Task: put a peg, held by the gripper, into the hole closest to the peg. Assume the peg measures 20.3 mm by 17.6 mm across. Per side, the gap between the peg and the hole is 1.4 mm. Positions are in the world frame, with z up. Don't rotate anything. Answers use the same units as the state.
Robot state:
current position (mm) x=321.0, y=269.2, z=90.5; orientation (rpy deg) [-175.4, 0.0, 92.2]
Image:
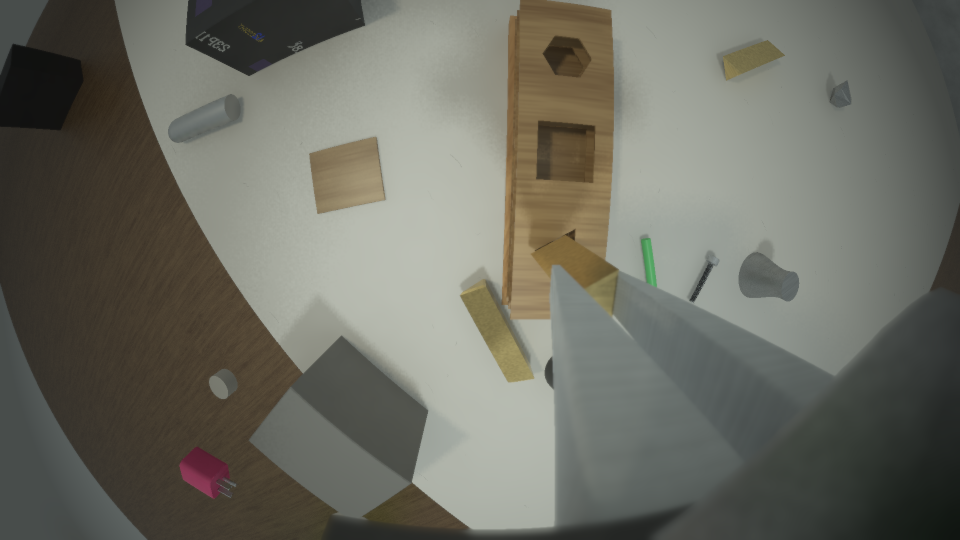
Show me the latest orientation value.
[-175.4, 0.0, 92.2]
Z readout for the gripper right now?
90.5
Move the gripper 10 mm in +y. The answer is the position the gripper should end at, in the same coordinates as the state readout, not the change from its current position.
x=321.0, y=279.2, z=90.5
